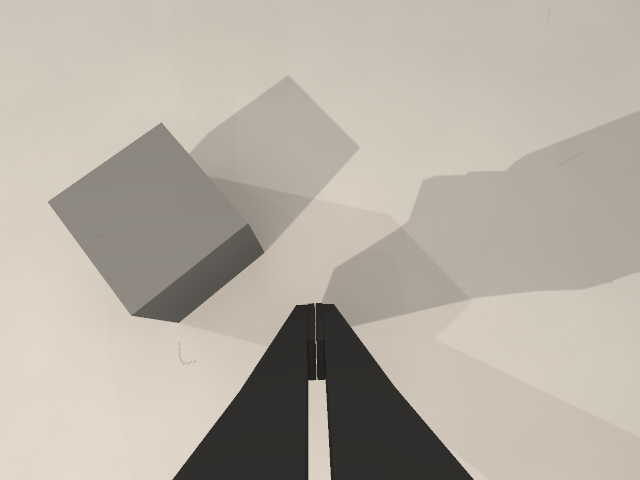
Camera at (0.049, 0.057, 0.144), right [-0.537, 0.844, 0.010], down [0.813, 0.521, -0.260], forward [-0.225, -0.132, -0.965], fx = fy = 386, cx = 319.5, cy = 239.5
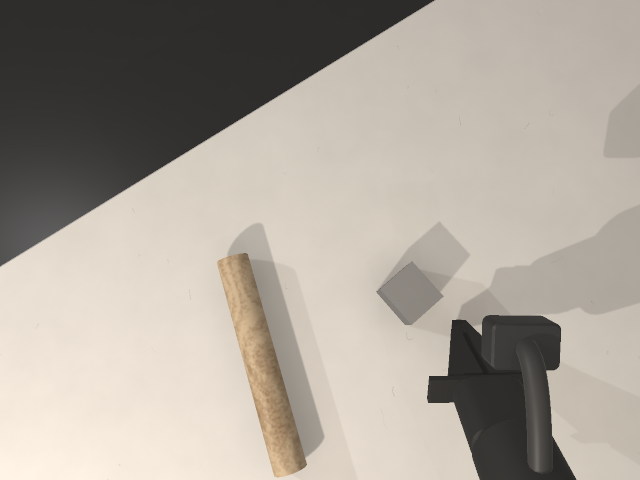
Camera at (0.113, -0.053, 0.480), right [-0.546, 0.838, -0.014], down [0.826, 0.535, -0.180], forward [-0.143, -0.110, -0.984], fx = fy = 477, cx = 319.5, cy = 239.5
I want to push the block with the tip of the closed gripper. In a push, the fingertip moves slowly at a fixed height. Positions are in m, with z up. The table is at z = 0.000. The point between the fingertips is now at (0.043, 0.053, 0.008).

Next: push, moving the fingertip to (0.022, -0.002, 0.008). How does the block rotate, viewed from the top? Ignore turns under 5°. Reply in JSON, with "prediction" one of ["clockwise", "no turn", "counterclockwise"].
{"prediction": "counterclockwise"}

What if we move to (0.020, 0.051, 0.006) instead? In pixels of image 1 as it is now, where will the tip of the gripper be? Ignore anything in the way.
(344, 265)
